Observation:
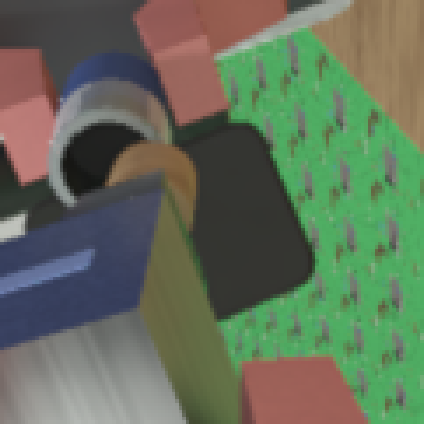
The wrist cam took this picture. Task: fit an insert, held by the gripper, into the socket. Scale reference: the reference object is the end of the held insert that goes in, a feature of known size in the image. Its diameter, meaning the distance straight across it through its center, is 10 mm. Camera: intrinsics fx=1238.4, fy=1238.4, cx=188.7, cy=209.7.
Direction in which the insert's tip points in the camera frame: [0.05, -0.36, 0.93]
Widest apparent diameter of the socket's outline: 97 px
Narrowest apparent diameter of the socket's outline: 90 px
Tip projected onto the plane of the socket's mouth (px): (155, 175)
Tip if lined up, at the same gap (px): (108, 168)
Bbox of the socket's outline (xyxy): [60, 121, 157, 211]
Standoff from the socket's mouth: 0.5 mm
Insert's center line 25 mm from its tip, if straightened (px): (154, 270)
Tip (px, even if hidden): (155, 176)
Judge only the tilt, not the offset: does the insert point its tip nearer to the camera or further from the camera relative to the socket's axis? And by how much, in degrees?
Further, 1.6°
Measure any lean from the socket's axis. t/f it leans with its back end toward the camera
true
